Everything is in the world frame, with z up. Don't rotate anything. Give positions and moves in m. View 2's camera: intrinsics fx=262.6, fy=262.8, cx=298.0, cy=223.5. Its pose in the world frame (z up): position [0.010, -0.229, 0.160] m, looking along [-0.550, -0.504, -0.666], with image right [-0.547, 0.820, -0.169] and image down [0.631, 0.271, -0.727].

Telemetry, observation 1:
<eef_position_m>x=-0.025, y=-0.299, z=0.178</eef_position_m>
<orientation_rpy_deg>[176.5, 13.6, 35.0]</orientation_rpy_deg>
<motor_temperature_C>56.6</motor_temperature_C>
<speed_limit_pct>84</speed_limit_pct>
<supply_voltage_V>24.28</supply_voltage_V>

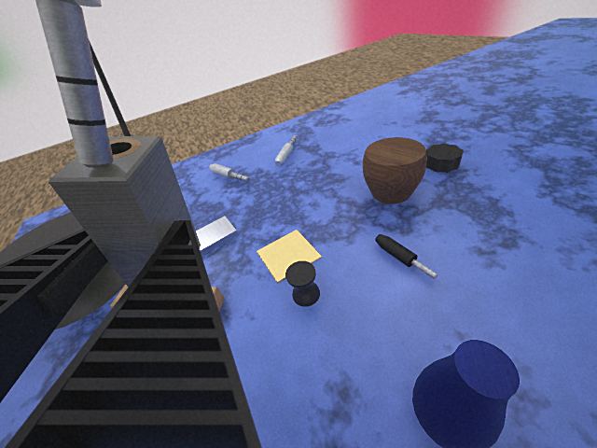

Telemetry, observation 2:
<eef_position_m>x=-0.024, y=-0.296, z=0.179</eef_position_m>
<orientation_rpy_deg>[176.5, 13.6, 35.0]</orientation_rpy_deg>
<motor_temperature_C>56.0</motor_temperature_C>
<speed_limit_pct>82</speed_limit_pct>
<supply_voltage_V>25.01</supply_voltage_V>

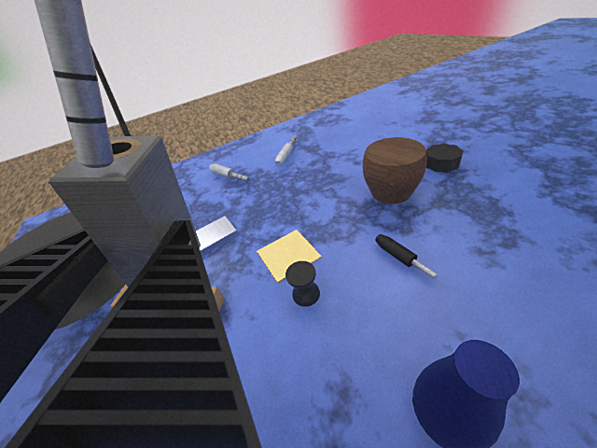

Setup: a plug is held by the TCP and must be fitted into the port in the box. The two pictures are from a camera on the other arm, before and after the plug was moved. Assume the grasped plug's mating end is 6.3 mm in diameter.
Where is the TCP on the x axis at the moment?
-0.024 m
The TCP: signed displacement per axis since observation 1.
x=0.001, y=0.003, z=0.001
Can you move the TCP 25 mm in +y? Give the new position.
x=-0.024, y=-0.271, z=0.179
